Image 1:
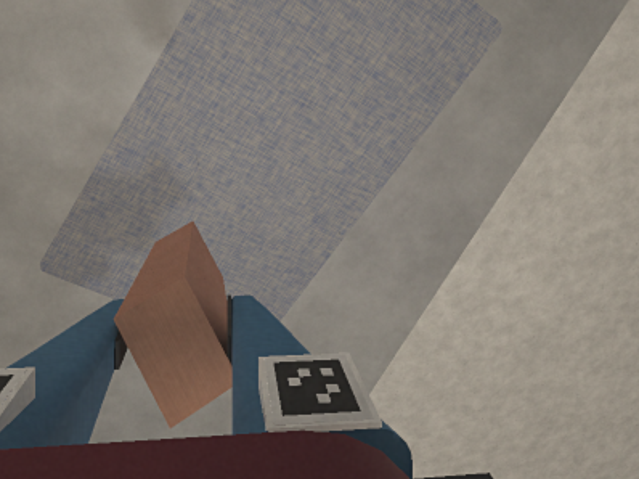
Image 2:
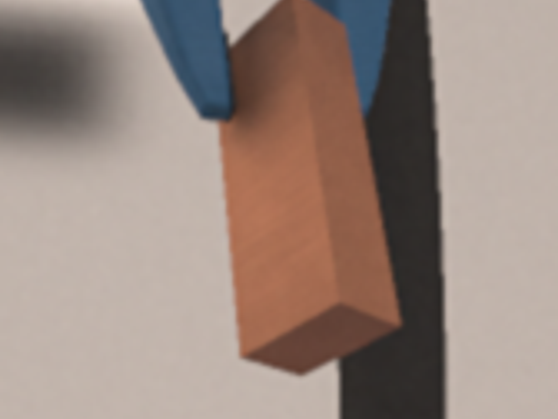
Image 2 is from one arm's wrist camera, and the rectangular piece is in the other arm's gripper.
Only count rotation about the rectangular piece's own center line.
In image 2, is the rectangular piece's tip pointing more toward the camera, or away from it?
Toward
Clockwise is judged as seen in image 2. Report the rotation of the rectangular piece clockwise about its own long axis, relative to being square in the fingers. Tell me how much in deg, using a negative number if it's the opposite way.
29
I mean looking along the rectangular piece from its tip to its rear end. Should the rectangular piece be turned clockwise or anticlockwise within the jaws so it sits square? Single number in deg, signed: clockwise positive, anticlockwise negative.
-29
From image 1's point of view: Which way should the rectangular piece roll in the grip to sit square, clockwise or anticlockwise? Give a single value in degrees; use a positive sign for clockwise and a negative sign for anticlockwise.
29
